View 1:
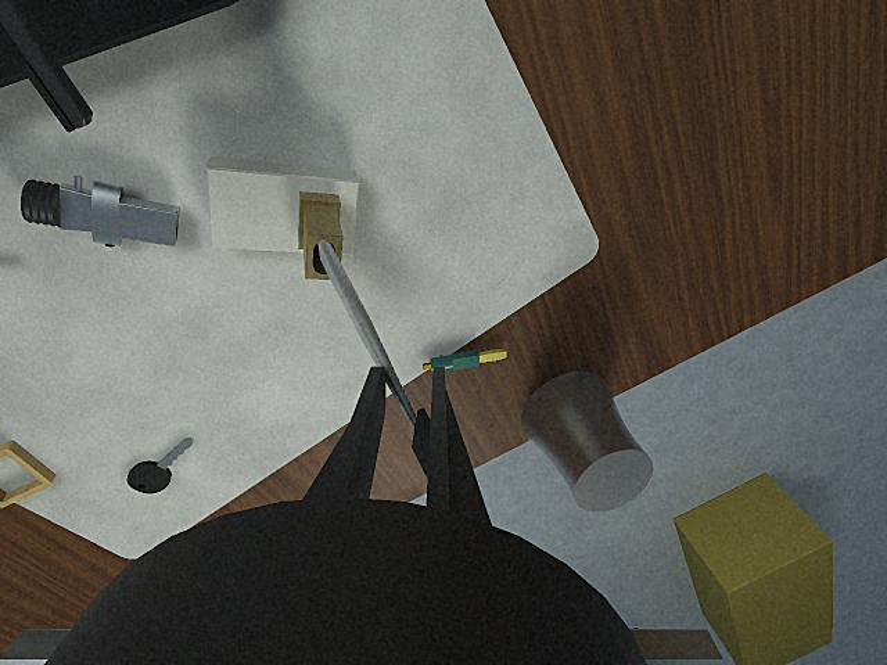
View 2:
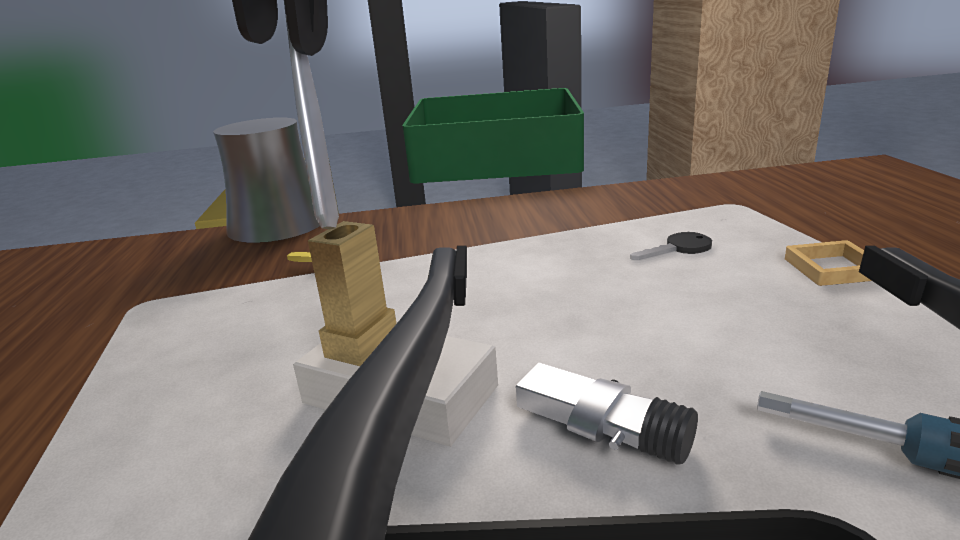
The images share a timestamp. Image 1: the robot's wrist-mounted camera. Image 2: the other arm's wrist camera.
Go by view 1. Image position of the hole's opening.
[323, 258]
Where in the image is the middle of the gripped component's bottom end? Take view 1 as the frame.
[322, 245]
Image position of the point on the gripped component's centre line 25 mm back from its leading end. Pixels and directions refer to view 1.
[346, 292]
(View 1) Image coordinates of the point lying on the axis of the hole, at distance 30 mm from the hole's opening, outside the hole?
[328, 291]
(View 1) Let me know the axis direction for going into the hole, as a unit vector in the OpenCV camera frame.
[-0.24, -0.52, 0.82]
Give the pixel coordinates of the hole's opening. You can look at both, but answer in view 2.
[341, 232]
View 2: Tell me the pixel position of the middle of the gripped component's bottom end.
[329, 227]
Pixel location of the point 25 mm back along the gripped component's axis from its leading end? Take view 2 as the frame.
[316, 157]
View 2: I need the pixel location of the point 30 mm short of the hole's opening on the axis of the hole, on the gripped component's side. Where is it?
[326, 149]
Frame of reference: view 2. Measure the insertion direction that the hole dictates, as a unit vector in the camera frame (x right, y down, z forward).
[0.07, 0.90, 0.42]
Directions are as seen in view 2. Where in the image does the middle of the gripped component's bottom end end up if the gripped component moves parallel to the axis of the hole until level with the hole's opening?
[331, 239]
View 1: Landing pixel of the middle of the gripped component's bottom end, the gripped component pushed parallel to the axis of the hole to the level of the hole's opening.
[321, 241]
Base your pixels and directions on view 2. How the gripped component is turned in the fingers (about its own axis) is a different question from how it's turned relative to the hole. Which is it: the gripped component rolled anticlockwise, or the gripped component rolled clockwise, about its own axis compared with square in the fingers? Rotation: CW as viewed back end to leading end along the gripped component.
Clockwise
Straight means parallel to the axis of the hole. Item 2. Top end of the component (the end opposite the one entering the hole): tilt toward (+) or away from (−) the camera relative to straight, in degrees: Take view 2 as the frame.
-30°
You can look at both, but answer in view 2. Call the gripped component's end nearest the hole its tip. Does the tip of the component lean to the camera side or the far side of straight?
It leans to the camera side, by 30°.
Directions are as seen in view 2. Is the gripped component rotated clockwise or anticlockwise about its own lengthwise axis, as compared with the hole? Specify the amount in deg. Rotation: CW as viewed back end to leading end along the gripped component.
13° anticlockwise
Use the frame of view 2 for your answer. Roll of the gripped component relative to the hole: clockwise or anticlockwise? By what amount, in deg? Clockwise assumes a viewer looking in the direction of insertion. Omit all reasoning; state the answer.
13° anticlockwise
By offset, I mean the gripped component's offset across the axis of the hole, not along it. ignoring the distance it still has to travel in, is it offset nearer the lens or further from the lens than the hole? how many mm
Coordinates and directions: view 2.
nearer the lens, 6.2 mm
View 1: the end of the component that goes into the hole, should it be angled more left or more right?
right
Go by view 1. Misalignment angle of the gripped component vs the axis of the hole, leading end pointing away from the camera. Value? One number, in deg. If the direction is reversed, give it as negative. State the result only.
-26
